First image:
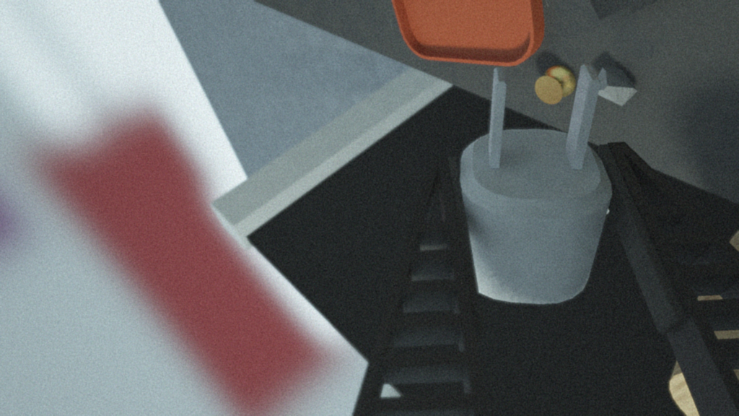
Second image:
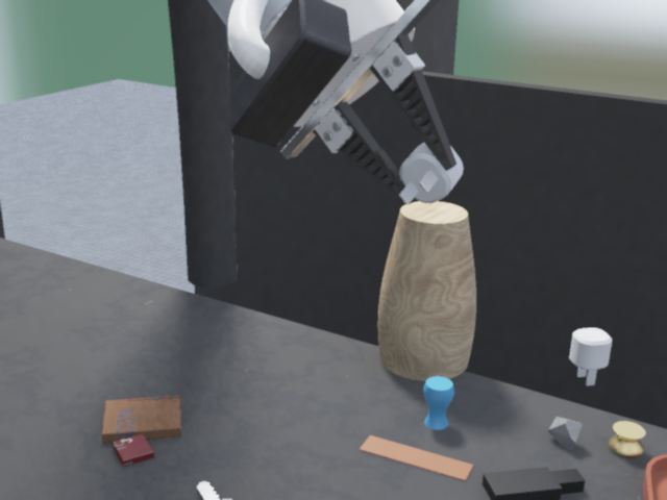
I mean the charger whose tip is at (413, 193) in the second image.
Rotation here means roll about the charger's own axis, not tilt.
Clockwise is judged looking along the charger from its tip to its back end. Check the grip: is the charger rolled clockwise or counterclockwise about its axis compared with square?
Clockwise
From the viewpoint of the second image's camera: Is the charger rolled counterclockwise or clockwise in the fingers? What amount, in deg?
Clockwise, 9°
